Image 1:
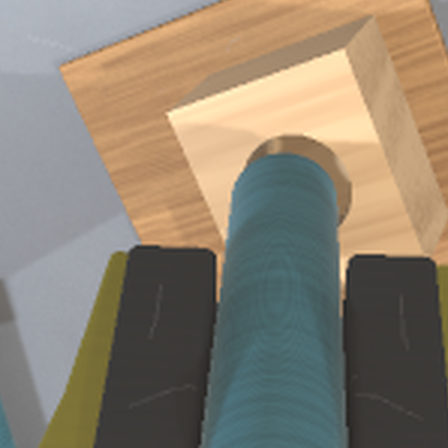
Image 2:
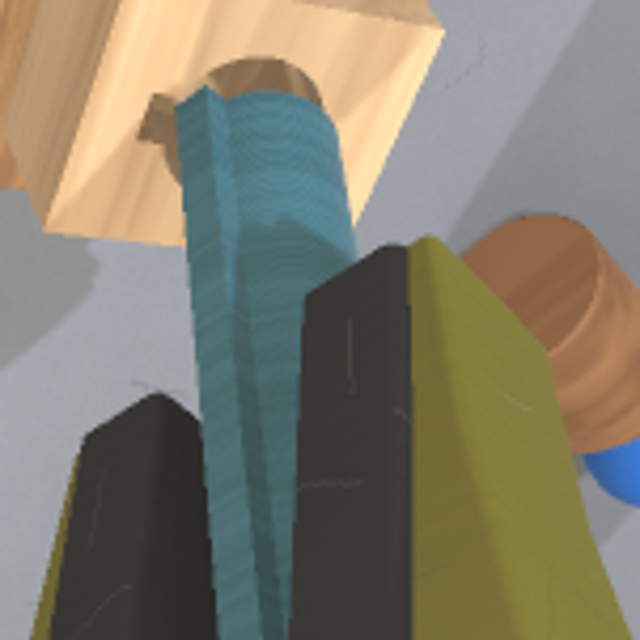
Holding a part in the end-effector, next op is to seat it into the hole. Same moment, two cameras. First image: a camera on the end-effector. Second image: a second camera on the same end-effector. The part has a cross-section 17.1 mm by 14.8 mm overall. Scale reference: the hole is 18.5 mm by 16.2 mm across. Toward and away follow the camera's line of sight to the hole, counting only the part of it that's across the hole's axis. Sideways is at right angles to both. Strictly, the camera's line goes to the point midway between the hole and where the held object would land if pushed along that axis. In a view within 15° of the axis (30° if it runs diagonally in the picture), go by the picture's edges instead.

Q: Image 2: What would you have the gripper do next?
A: Swing the part's back end 15° to the right and 2° toward the viewer, pivoting on its leading end. Roll it 26° anticlockwise, as seen from its back end. Then slide it straight in.
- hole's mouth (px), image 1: (296, 189)
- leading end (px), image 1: (284, 201)
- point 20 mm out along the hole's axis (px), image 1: (254, 247)
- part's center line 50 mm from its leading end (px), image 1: (275, 421)
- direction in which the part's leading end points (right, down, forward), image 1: [0.04, -0.54, 0.84]
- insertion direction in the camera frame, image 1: [0.30, -0.46, 0.83]
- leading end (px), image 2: (260, 151)
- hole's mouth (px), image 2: (244, 131)
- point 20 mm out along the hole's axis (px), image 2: (315, 257)
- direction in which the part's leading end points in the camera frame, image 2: [-0.09, -0.79, 0.60]
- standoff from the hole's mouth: 4.3 mm
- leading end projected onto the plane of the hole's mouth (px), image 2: (246, 125)
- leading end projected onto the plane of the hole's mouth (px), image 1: (292, 190)
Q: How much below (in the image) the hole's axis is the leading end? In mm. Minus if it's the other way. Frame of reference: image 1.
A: 0.2
